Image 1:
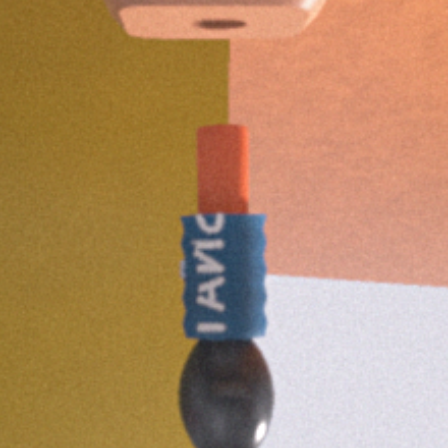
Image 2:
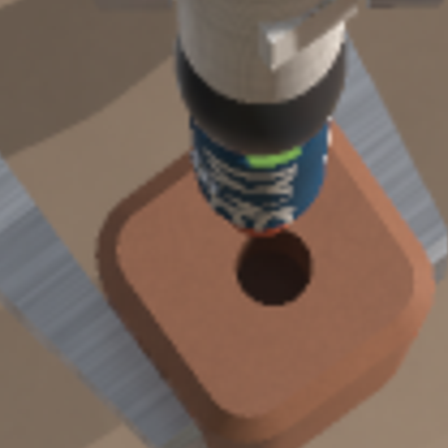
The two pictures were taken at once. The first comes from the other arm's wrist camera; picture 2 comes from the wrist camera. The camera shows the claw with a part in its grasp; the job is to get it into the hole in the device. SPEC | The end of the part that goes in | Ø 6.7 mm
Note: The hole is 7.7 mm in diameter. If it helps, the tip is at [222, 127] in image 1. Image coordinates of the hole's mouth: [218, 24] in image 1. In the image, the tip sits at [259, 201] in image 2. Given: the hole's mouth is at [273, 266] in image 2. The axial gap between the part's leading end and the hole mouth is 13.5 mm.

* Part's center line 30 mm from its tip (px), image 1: [225, 356]
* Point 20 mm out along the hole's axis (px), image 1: [216, 178]
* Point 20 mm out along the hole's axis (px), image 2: [279, 221]
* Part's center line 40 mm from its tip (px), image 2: [261, 38]
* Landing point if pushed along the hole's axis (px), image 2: [257, 233]
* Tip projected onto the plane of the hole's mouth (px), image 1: [223, 19]
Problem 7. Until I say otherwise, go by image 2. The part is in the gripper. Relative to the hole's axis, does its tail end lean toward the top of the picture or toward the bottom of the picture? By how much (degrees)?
Up, 4°
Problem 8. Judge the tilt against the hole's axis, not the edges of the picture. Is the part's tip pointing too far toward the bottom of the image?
Yes
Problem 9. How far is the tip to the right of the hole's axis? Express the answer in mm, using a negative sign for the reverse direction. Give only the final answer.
-2
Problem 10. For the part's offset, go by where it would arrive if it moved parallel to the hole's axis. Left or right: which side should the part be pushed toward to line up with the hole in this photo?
right
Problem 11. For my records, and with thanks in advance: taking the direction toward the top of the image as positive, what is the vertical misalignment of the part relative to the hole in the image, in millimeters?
+3 mm
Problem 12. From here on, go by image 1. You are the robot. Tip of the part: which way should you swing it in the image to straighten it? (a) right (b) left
a
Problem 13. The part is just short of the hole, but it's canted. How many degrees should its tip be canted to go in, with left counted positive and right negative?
-2°
